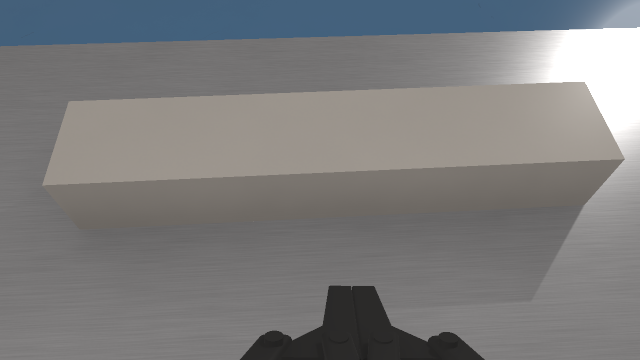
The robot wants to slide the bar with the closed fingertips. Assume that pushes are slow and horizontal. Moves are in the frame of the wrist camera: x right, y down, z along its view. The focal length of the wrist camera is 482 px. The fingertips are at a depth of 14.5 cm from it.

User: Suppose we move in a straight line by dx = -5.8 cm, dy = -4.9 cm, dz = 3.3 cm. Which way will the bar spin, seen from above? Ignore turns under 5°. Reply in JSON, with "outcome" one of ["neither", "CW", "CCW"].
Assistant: {"outcome": "CW"}
